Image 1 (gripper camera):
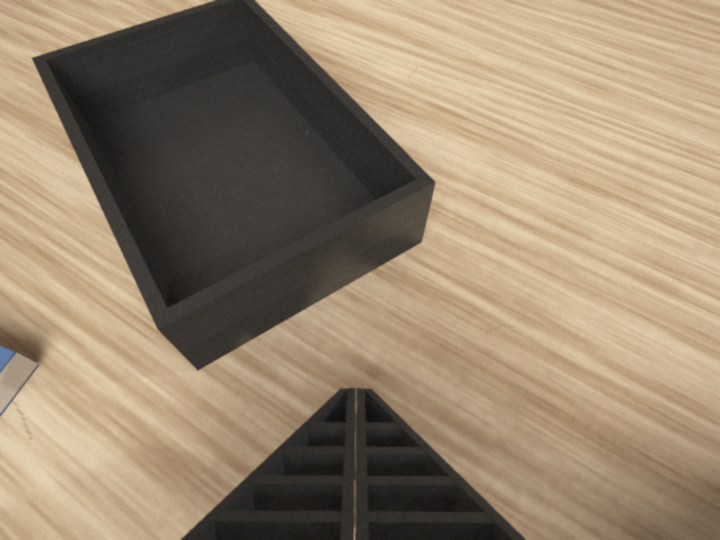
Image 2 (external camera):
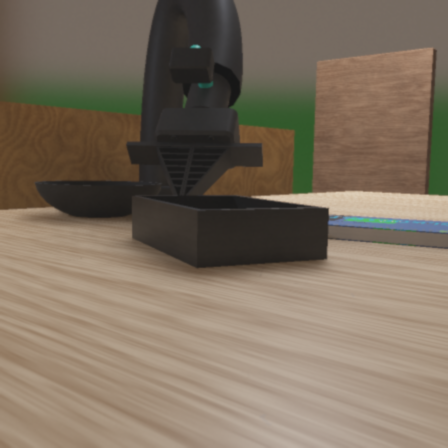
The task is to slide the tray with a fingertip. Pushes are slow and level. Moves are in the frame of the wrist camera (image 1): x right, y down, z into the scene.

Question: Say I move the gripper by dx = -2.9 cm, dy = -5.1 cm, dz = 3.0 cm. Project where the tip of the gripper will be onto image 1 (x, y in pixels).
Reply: (262, 216)

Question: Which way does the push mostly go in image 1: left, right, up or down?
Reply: up

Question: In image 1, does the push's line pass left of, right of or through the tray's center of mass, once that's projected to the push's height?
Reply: Through it

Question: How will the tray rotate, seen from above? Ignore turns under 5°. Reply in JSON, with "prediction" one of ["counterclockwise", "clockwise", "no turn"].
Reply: {"prediction": "no turn"}
